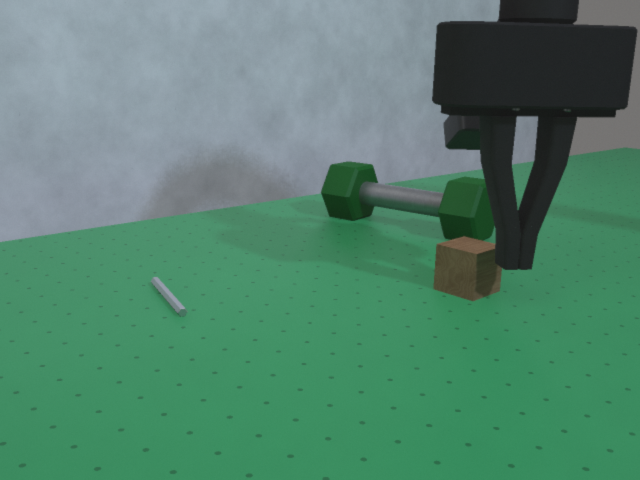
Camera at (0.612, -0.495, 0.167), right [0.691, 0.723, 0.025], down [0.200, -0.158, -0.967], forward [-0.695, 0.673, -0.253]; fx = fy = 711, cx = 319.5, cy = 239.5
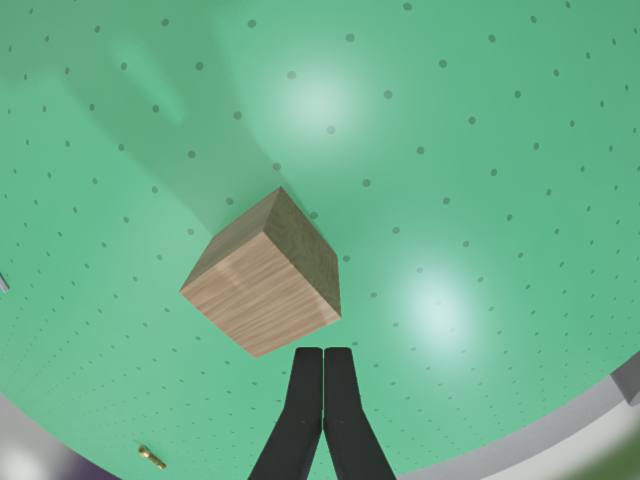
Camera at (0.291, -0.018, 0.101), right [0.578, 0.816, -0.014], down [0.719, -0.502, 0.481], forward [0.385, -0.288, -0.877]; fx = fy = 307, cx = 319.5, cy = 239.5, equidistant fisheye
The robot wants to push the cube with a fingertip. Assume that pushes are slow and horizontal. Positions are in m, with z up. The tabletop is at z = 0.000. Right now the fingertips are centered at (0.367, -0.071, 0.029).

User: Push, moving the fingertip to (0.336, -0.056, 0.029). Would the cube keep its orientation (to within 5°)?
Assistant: No

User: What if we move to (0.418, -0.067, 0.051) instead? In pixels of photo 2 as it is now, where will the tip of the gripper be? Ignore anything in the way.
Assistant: (399, 453)

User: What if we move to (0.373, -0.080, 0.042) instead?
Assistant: (313, 408)

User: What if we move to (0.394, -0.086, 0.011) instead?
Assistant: (330, 375)

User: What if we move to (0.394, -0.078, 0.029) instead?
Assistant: (346, 400)

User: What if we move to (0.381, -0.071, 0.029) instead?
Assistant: (343, 381)
